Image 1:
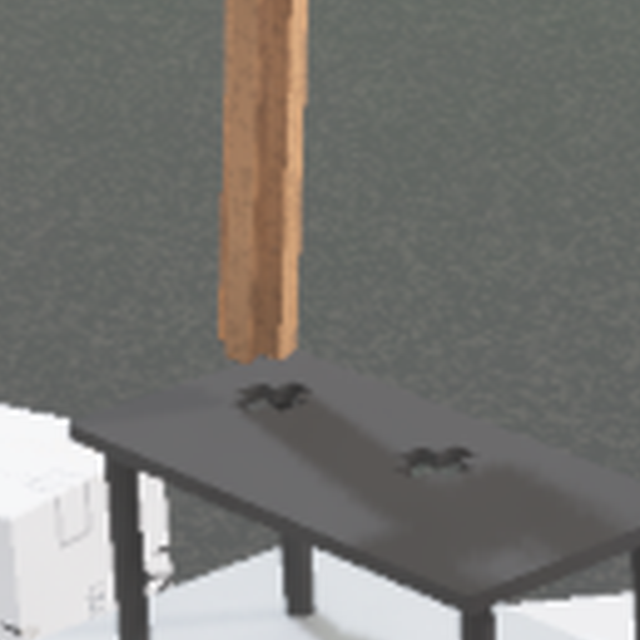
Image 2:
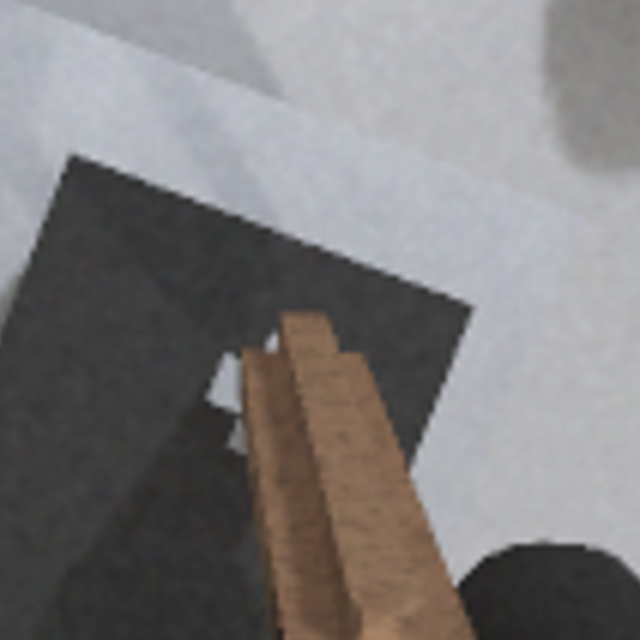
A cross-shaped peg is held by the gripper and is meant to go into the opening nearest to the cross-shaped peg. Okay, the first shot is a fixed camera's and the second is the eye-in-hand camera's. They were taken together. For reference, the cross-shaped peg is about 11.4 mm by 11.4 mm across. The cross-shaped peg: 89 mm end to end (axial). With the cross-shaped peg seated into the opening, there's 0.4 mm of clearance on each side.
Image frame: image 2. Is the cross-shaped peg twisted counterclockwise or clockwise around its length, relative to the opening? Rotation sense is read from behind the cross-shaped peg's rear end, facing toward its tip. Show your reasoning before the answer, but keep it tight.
Across its tip, its midline runs from (246, 369) to (353, 372)
Matched to the opening, that would run from (250, 352) to (349, 390)
So it's rolled about 20° counterclockwise
=> counterclockwise

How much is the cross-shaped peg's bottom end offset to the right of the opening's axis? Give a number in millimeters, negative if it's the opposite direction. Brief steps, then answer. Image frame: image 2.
Tip at (299, 371), opening at (273, 398)
Gap along the axis ≈ 7.2 mm
Pushed straight in, it lands at (286, 369)
Its miss has a component of 12.5 px right
Scale that way ≈ 10.19 px/mm
Offset = 12.5 / 10.19 = 1.2 mm
=> +1.2

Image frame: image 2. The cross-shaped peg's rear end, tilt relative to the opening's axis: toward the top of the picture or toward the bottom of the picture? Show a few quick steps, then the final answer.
Tip at (299, 371)
50 mm back along its center line: (336, 512)
If it were straight, that would be at (418, 390)
The difference has a component of 123.1 px toward the bottom of the picture
At about 13.34 px/mm, that's 123.1 / 13.34 = 9.2 mm
Its rear end leans asin(9.2 / 50) = 11° that way, so its tip points toward the top of the picture
=> down

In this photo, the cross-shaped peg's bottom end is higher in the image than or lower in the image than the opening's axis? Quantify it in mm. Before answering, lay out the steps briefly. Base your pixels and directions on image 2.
Tip at (299, 371), opening at (273, 398)
Gap along the axis ≈ 7.2 mm
Pushed straight in, it lands at (286, 369)
Its miss has a component of 29.4 px toward the top of the picture
Scale that way ≈ 10.11 px/mm
Offset = 29.4 / 10.11 = 2.9 mm
=> higher, 2.9 mm

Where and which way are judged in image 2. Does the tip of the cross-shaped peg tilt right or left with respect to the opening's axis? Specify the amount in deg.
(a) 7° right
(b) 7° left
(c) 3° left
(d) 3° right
a

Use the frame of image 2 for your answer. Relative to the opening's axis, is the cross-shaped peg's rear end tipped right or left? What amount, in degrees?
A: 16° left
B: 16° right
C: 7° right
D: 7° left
D
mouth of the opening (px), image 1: (271, 396)
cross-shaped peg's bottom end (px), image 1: (256, 347)
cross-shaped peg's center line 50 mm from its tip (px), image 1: (265, 59)
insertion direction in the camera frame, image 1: [0.05, 0.98, 0.18]
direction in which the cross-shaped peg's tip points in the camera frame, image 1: [-0.06, 0.93, 0.36]
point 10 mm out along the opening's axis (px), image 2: (291, 402)
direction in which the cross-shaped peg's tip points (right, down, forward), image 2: [0.11, -0.26, 0.96]
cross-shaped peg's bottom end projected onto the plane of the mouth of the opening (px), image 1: (260, 391)

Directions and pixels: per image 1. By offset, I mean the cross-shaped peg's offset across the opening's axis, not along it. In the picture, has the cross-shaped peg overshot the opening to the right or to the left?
It has overshot to the left.
